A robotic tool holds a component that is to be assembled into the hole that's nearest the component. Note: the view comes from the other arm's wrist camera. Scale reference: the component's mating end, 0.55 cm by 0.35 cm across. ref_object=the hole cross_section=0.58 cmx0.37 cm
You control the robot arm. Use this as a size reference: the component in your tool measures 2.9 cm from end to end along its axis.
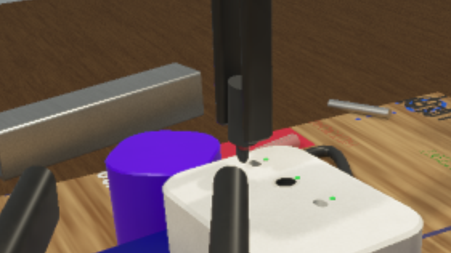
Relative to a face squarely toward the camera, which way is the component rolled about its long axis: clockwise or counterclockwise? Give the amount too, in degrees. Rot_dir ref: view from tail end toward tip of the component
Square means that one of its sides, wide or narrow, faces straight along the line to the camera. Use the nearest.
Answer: Hard to tell from this view: probably between 20° counterclockwise and 66° counterclockwise. A closer look or another angle would help.
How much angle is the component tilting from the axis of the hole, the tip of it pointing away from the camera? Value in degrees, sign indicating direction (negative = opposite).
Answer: 6
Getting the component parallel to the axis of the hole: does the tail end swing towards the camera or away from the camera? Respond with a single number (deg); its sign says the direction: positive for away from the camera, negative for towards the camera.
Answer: 6
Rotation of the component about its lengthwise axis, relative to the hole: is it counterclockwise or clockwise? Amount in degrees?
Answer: Hard to tell from this view: probably between 17° clockwise and 29° counterclockwise. I'd look again from closer, or from another side.
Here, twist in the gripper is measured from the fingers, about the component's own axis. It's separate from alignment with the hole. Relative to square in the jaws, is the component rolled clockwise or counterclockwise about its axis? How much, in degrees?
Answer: Can't tell exactly from this view: probably between 34° clockwise and 11° counterclockwise. I'd look again from closer, or from another side.
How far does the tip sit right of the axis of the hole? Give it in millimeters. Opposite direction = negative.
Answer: -4
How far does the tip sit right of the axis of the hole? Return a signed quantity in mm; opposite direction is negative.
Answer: -4
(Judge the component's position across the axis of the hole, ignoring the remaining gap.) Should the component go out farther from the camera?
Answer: Yes
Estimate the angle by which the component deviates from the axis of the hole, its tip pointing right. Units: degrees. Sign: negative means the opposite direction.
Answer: -4
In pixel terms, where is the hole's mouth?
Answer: (254, 163)
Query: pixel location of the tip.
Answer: (242, 160)
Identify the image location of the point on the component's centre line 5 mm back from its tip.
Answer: (242, 147)
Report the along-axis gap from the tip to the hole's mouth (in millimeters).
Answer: 3
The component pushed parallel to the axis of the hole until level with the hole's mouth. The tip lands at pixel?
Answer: (243, 169)
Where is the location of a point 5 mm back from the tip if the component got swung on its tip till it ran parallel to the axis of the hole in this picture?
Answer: (241, 146)
